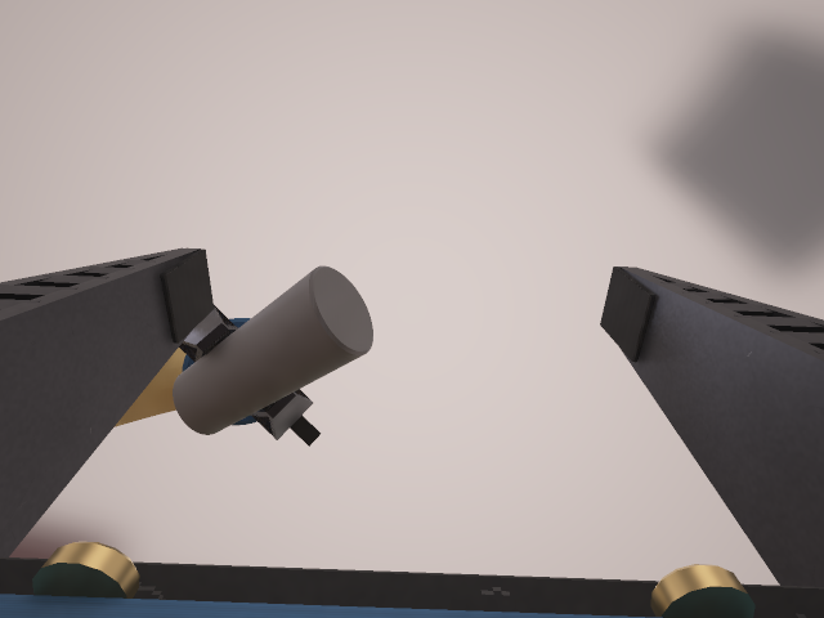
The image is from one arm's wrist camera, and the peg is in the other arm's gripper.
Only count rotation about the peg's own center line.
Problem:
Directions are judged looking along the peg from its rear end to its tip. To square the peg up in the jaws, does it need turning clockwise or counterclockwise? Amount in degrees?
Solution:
Clockwise, 18°

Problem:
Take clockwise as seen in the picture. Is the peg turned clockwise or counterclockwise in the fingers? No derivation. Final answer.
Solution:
Clockwise

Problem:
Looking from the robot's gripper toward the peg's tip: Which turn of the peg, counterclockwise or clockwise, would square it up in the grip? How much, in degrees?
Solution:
Clockwise, 18°

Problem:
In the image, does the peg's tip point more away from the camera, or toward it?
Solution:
Toward
